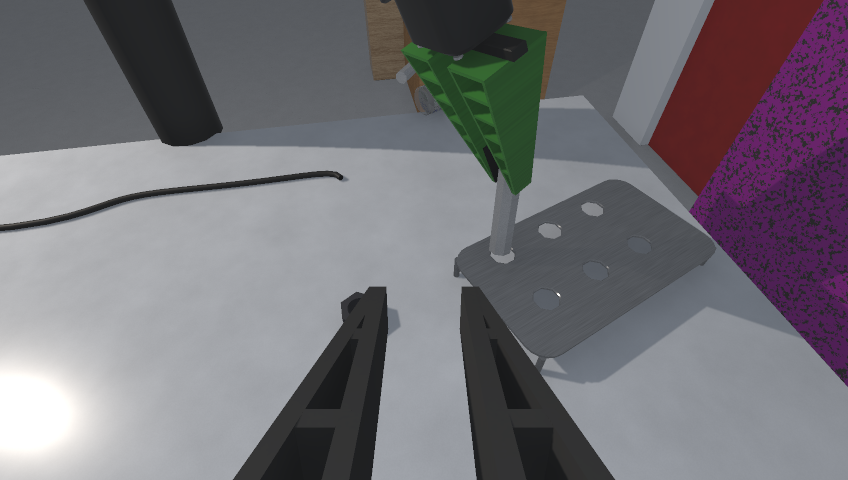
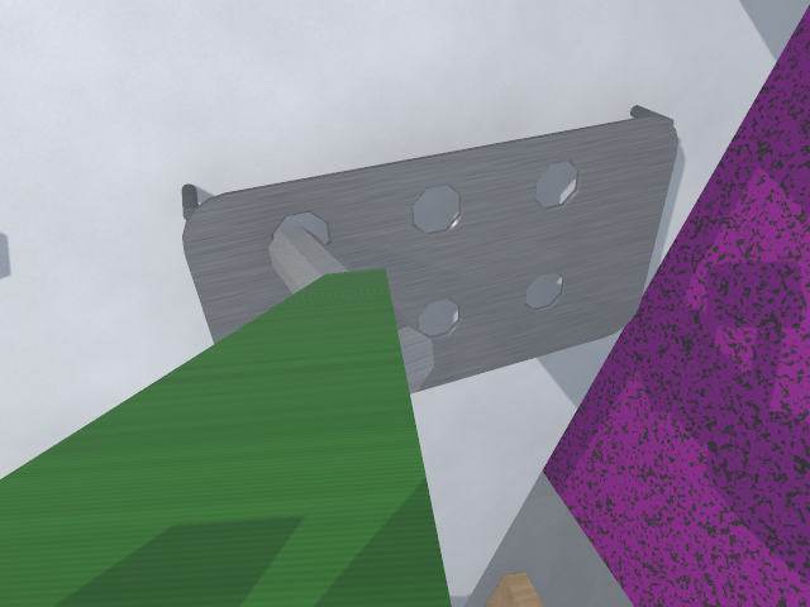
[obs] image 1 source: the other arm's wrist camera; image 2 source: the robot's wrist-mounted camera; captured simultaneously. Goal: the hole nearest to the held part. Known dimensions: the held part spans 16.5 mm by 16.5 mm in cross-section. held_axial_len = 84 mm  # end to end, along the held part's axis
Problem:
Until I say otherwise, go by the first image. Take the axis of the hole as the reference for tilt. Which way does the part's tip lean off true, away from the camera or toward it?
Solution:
Toward
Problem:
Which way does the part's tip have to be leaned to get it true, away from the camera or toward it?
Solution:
Away
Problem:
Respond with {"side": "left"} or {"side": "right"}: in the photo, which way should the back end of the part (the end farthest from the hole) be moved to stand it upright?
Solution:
{"side": "right"}
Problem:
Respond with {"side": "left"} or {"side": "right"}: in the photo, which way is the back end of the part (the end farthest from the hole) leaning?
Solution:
{"side": "left"}
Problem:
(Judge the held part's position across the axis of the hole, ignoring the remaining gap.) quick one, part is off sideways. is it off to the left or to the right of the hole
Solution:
to the left
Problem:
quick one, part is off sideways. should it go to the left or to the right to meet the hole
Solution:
to the right
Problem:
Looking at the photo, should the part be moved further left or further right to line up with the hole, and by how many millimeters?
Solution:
Further right, 3 mm
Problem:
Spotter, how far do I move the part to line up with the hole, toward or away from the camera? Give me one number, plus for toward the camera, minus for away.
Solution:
-3 mm
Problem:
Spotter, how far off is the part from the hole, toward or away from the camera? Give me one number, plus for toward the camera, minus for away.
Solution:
+3 mm
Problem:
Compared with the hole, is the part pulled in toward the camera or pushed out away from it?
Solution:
Pulled in
